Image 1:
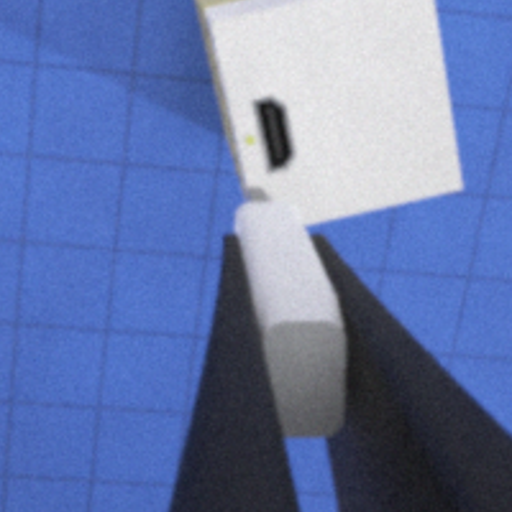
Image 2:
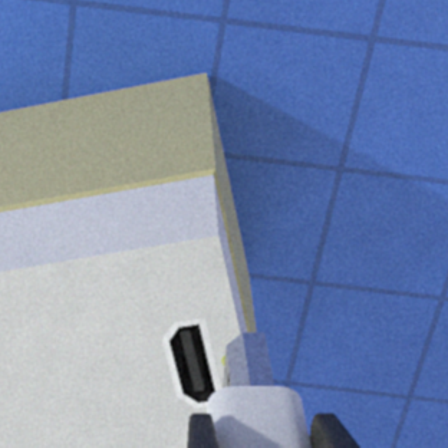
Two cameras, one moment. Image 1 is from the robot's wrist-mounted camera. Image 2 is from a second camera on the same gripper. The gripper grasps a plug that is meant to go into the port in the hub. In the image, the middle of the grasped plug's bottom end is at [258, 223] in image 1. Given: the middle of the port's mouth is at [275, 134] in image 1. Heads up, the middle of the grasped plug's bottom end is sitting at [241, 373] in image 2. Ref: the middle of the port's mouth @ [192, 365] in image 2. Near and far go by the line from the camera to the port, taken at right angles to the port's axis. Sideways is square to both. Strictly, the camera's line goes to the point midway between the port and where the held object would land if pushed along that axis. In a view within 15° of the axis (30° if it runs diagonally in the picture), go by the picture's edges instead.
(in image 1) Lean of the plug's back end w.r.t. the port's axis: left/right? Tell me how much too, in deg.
1° left
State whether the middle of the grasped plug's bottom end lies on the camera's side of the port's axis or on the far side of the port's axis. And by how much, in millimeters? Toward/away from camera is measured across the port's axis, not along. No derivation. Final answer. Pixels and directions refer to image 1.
8.6 mm to the far side
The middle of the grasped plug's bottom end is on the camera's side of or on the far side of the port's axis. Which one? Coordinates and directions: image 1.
far side
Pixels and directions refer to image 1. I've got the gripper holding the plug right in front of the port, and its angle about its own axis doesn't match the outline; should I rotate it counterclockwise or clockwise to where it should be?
Rotate it 13° counterclockwise.
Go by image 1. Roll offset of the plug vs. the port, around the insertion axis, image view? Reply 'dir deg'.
cw 13
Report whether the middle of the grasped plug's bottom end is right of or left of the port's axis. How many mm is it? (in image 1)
9.5 mm left
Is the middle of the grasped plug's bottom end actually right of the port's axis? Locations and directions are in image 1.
no
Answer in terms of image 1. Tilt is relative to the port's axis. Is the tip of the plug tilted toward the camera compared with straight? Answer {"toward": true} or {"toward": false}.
{"toward": false}
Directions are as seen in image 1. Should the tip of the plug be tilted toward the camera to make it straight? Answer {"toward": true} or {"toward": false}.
{"toward": true}
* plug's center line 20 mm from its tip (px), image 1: [276, 282]
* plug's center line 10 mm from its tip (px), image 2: [251, 439]
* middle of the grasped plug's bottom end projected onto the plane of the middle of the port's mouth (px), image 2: [234, 301]
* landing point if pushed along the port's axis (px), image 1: [247, 188]
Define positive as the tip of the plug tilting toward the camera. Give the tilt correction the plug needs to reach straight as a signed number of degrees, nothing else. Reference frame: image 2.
-5
